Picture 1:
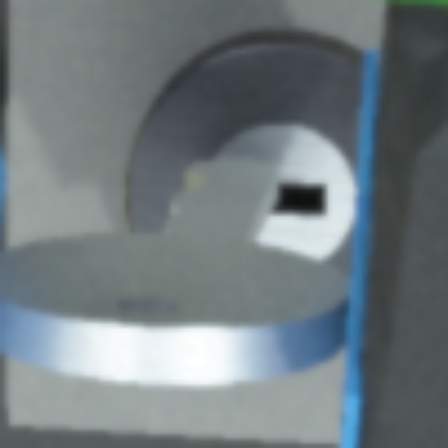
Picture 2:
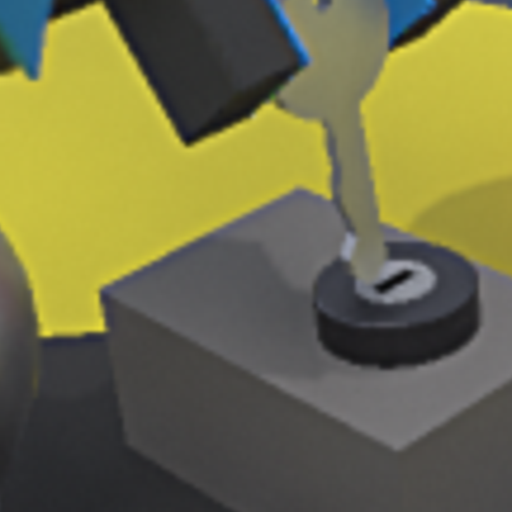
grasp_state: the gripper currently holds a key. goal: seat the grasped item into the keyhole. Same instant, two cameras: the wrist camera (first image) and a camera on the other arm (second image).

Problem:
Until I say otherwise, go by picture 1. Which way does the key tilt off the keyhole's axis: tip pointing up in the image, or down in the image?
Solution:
down

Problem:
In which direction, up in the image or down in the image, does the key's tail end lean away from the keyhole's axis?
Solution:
up

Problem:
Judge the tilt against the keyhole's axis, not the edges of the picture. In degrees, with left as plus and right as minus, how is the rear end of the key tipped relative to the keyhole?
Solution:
+3°

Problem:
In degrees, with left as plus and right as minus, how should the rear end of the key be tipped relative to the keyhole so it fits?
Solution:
-3°

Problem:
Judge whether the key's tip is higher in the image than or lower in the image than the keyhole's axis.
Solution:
higher

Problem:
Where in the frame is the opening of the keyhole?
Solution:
(279, 198)

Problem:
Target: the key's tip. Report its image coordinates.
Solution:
(238, 172)

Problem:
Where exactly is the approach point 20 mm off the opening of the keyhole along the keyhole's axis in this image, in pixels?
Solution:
(268, 258)

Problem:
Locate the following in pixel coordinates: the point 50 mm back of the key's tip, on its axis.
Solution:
(153, 318)

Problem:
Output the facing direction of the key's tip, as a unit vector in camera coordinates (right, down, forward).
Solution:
[0.12, -0.33, 0.94]

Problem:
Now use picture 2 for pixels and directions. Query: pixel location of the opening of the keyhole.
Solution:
(394, 281)

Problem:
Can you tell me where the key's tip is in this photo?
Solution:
(367, 279)

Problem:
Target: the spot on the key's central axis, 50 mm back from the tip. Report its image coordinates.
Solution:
(319, 16)

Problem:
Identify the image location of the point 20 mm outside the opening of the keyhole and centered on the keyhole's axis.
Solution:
(384, 179)

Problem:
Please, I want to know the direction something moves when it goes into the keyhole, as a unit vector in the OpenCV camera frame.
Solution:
[0.08, 0.91, 0.41]

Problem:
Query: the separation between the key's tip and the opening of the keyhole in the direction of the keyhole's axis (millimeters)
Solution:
1.3 mm

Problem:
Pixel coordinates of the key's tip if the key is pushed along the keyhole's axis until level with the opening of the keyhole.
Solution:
(368, 285)

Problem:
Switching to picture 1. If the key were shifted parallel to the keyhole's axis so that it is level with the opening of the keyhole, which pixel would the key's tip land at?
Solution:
(239, 169)

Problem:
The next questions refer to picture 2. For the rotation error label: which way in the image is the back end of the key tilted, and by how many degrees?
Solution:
Left, 4°

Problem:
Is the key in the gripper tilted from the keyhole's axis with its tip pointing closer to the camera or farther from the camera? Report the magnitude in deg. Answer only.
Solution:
0°
